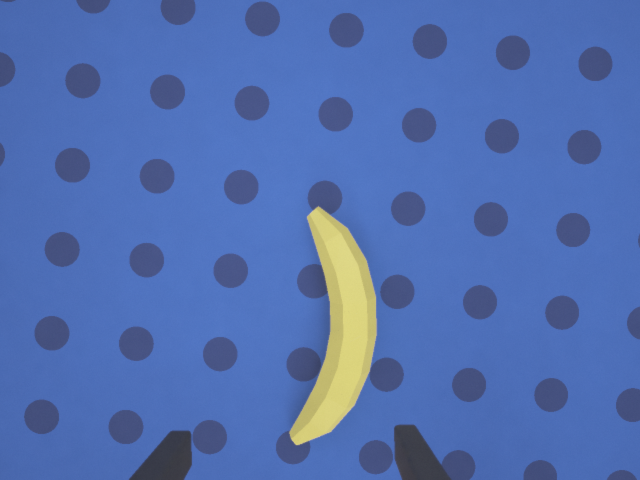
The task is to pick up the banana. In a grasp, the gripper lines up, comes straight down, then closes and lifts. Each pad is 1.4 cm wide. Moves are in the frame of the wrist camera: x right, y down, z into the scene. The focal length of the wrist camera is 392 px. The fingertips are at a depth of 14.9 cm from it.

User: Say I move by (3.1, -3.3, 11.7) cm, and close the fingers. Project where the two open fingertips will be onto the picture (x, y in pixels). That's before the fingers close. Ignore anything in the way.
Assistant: (294, 308) and (407, 305)

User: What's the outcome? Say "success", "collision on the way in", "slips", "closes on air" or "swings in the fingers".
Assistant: success

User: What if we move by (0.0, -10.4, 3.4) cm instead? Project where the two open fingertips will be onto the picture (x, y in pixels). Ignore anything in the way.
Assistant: (215, 186) and (380, 183)

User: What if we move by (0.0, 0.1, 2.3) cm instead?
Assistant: (209, 423) and (384, 419)

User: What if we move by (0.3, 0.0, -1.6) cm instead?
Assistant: (183, 474) and (411, 468)

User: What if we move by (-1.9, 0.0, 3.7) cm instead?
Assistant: (177, 407) and (340, 403)

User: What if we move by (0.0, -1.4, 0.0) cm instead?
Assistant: (191, 411) and (394, 406)

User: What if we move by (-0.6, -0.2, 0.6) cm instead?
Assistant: (179, 436) and (375, 430)
